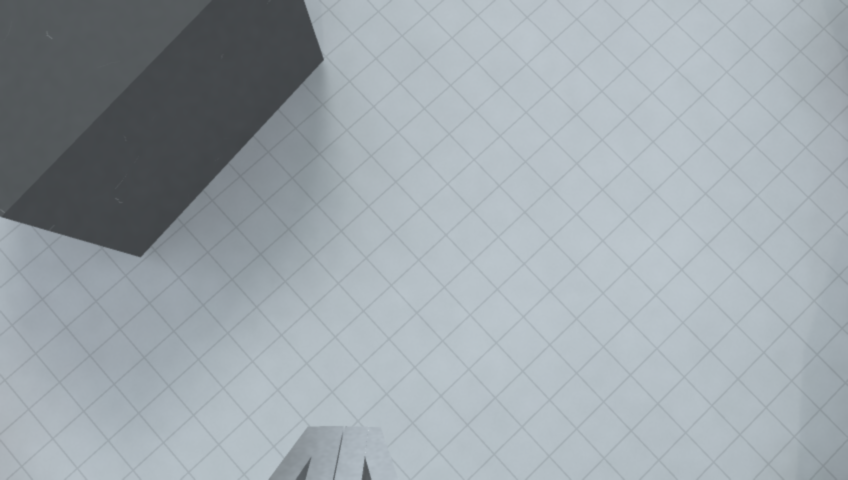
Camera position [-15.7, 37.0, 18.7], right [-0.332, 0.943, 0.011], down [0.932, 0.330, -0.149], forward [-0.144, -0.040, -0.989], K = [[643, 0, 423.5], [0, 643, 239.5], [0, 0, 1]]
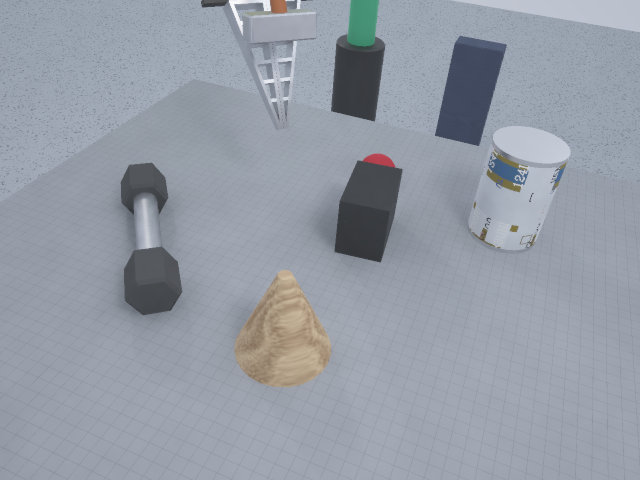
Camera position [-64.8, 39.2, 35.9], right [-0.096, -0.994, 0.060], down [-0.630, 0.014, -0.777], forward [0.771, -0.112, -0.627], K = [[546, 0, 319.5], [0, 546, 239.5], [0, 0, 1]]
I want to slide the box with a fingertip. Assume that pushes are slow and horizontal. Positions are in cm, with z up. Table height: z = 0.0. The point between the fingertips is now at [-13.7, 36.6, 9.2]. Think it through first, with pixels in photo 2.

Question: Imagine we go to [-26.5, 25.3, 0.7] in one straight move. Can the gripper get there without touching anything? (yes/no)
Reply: Path of the gripper's tip: [282, 129] to [401, 271]
Height above the table: 9.2 cm to 0.7 cm
After 9.3 cm, a finger hits the box at [345, 195].
Answer: no
